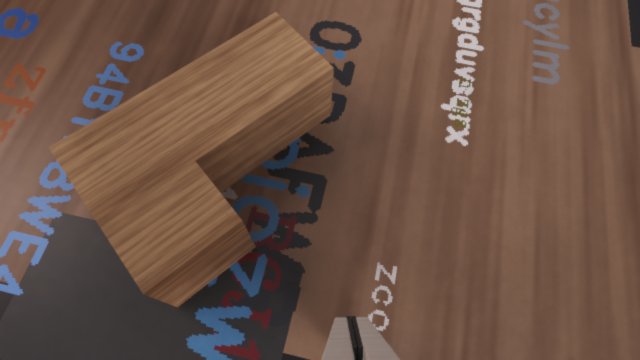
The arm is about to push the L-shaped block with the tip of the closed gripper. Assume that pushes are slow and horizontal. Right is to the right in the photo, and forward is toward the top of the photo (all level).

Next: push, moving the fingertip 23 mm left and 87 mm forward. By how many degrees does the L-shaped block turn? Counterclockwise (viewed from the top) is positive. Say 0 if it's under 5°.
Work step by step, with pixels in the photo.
The push goes from (351, 338) to (278, 73).
In the photo, it goes mostly up.
The center of mass is at (204, 150). Projected to the push's height, it's at (209, 160).
The push's line passes right of the center of mass.
Pushing up, right of the center of mass, turns it counterclockwise.
Answer: 28
